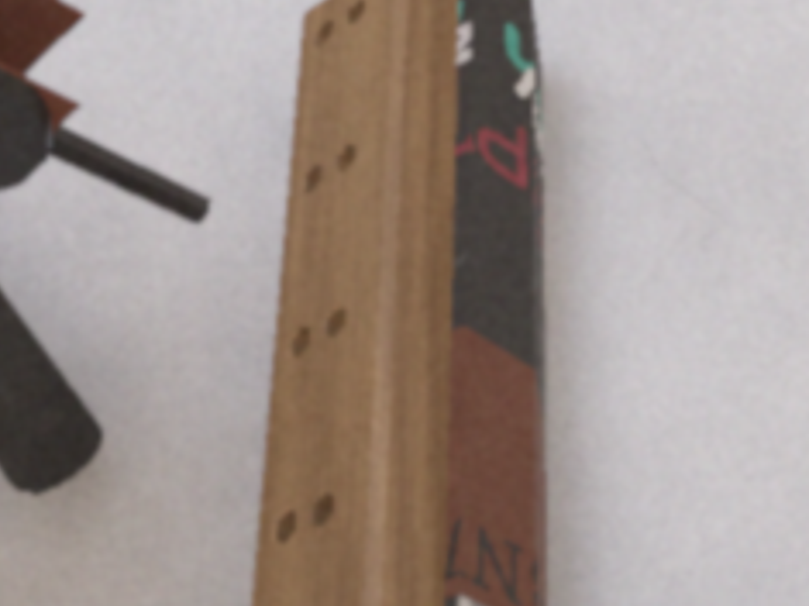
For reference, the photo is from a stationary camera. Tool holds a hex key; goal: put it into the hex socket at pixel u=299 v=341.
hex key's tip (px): (202, 211)
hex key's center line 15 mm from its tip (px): (106, 165)
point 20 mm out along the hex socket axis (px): (186, 291)
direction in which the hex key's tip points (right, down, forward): [0.66, 0.39, 0.64]
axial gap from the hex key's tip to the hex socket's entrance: 0.0277 m
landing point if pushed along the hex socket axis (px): (361, 288)
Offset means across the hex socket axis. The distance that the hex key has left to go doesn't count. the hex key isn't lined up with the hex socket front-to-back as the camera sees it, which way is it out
forward, toward the camera
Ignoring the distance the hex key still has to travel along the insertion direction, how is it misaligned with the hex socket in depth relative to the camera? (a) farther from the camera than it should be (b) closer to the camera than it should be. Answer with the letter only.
b
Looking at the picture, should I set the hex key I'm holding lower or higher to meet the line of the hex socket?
lower
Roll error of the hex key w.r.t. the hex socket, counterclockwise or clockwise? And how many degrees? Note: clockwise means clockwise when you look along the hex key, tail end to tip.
Hard to tell from this view: somewhere between 28.0 degrees clockwise and 20.0 degrees counterclockwise. A closer look or another angle would help.
